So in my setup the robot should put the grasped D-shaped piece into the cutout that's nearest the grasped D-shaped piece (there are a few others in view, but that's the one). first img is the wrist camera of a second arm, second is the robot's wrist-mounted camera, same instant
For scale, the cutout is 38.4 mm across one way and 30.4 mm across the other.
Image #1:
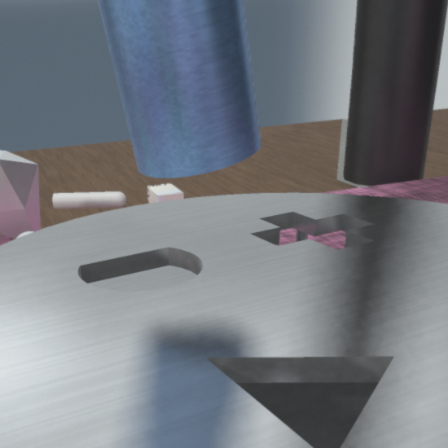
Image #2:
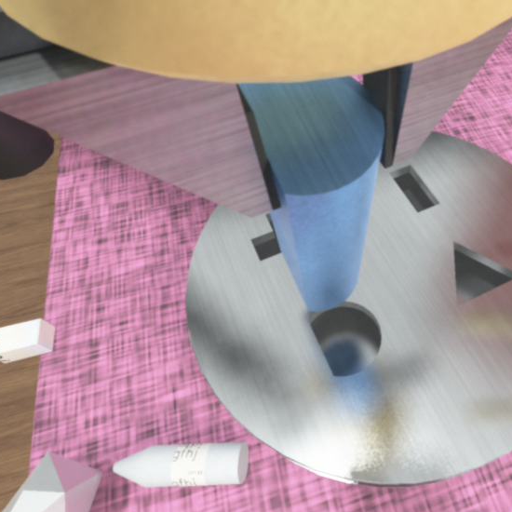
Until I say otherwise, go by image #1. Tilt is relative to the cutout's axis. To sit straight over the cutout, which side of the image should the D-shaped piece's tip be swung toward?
Left
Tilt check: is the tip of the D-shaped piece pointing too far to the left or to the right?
right
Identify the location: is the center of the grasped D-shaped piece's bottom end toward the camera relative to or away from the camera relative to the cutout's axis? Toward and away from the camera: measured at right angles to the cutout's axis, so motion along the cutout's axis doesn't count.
away
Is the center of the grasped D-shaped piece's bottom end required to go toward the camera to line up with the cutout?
yes
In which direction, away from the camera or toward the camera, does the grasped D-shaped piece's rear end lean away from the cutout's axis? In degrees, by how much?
5.3 degrees toward
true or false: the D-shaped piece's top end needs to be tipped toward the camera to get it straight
false
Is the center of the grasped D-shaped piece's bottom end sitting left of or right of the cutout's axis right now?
right
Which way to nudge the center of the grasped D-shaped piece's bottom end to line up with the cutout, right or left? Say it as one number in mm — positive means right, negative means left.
-18.8
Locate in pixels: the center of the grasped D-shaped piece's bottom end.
x=198, y=154
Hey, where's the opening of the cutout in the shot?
x=140, y=266
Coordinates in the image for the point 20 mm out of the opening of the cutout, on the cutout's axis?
x=136, y=202
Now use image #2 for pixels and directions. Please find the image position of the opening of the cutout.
x=341, y=337
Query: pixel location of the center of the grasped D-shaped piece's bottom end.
x=316, y=270
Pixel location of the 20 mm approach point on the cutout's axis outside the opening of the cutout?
x=338, y=320
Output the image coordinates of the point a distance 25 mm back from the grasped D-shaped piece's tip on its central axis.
x=314, y=247
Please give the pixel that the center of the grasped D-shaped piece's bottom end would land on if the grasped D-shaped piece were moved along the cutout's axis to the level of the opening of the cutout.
x=323, y=301
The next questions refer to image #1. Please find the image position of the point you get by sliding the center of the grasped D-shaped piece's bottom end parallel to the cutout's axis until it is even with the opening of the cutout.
x=199, y=253
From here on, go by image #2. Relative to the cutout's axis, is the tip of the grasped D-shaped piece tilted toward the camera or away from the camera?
away
